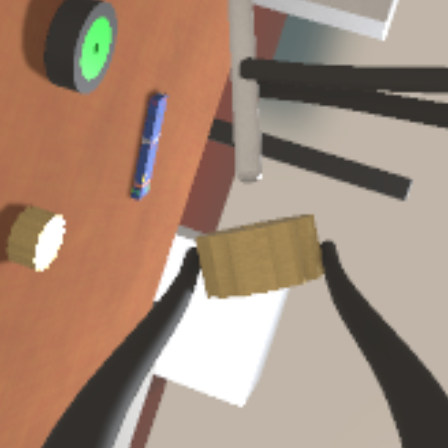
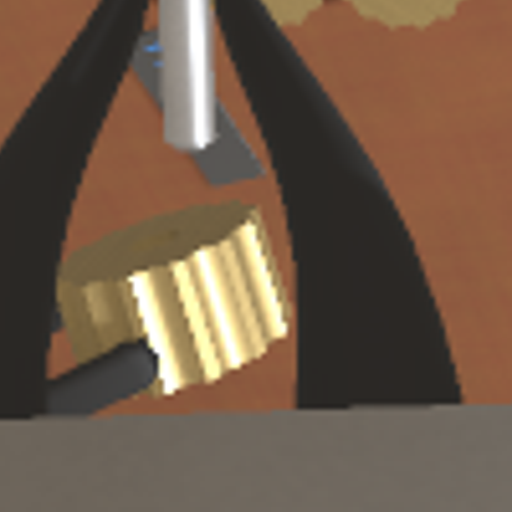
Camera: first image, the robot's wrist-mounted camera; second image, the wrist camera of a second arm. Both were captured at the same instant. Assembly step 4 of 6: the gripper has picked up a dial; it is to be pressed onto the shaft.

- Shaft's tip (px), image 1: x=249, y=180
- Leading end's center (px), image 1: x=253, y=225
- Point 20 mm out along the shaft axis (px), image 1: x=253, y=254
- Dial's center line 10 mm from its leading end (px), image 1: x=261, y=265
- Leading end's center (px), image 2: x=153, y=241
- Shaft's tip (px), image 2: x=190, y=144
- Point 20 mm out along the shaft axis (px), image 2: x=196, y=283
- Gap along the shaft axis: 14 mm
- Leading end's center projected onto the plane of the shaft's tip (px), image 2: x=148, y=144
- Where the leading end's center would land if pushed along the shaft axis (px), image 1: x=251, y=173
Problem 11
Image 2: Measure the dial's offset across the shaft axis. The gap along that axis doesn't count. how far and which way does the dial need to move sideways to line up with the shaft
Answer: 6 mm right
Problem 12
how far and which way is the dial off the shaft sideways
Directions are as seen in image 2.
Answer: 6 mm left
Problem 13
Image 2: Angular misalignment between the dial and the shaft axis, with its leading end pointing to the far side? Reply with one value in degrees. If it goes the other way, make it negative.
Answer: +12
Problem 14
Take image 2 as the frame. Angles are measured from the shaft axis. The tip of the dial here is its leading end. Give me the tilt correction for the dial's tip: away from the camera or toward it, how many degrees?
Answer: Toward the camera, 12°
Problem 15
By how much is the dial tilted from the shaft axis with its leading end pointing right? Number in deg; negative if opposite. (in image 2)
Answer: -15
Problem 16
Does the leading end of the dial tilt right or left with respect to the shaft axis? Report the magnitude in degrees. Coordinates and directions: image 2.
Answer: Left, 15°
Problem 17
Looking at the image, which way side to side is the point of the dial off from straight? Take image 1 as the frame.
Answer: Left
